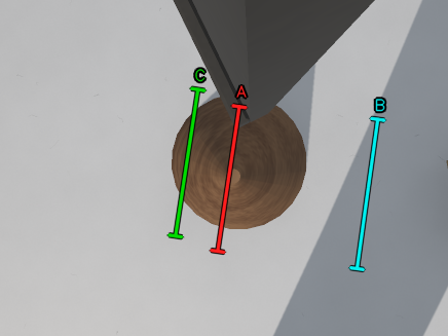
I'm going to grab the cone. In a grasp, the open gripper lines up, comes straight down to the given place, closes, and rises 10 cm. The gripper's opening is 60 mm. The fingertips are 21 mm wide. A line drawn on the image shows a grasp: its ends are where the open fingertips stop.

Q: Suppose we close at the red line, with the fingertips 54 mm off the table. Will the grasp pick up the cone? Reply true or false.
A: true
